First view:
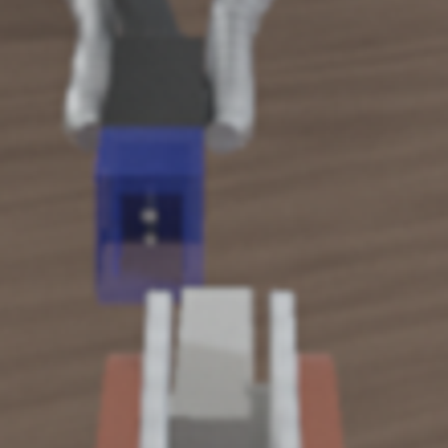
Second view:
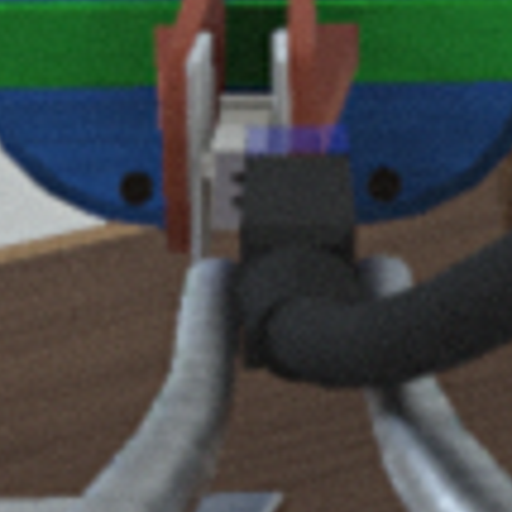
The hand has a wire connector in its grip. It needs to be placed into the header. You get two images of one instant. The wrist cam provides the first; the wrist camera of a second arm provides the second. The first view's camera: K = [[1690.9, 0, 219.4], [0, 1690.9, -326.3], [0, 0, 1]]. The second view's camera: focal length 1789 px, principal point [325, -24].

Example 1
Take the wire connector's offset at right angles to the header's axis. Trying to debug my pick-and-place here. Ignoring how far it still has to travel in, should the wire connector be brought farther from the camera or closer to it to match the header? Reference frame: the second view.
Closer
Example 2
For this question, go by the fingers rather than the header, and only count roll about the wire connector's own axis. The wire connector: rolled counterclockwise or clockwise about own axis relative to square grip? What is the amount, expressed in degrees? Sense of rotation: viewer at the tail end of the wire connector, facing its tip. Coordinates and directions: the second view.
0°
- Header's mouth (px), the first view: [149, 239]
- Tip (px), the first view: [217, 332]
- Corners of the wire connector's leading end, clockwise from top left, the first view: [184, 286], [250, 287], [250, 378], [185, 376]
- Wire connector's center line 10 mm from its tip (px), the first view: [211, 428]
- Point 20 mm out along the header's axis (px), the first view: [136, 420]
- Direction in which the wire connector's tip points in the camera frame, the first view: [0.04, -0.22, 0.97]
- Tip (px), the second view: [238, 190]
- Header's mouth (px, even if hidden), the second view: [297, 188]
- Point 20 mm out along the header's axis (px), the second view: [296, 117]
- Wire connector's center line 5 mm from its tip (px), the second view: [242, 172]
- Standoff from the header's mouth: 7.3 mm
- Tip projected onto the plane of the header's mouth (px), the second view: [235, 219]
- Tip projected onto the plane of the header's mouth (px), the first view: [217, 271]
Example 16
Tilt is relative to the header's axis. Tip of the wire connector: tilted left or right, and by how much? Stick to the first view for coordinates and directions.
Right by 2°
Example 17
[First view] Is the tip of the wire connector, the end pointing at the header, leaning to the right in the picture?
Yes
